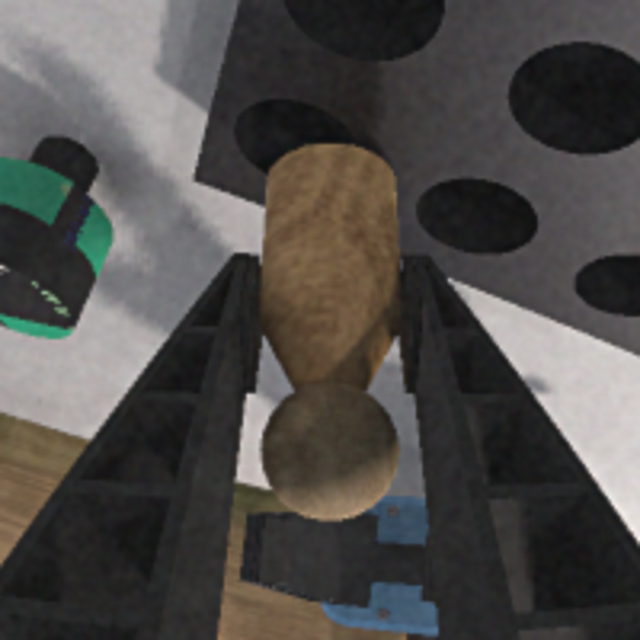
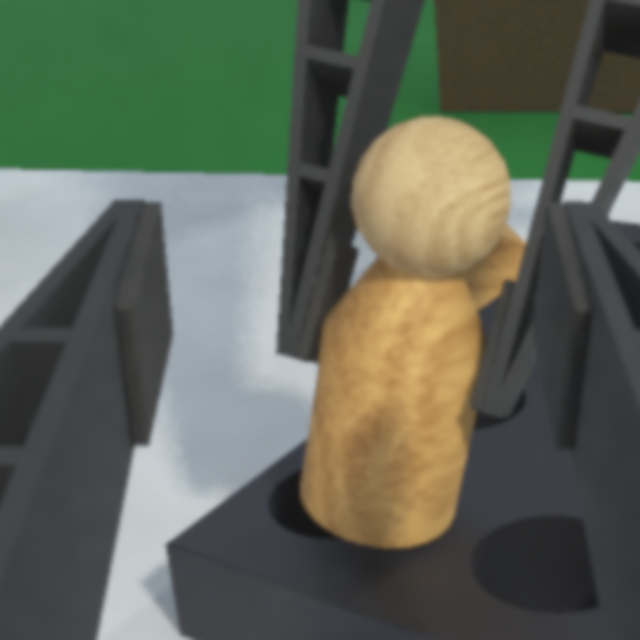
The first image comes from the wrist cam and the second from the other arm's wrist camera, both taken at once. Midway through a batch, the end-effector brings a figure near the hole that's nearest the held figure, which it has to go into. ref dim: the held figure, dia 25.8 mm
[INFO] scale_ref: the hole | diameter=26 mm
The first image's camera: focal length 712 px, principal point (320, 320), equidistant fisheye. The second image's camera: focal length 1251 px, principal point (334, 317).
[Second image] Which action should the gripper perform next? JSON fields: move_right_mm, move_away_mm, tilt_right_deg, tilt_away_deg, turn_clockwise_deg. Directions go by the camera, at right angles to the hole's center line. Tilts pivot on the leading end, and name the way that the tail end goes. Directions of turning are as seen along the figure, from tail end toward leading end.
{"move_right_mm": -5.8, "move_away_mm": 7.6, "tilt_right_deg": -12, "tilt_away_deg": 6, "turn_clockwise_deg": 0}
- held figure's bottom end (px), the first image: (331, 183)
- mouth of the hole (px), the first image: (295, 145)
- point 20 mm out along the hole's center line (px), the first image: (267, 225)
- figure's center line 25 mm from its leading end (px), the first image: (330, 292)
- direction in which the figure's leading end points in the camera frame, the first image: [0.01, -0.90, 0.44]
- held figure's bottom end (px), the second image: (377, 499)
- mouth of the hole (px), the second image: (342, 497)
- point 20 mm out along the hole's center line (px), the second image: (332, 394)
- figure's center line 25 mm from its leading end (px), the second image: (400, 371)
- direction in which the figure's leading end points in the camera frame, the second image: [-0.13, 0.87, 0.48]
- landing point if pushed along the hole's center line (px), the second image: (378, 518)
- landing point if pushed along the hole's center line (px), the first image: (335, 169)
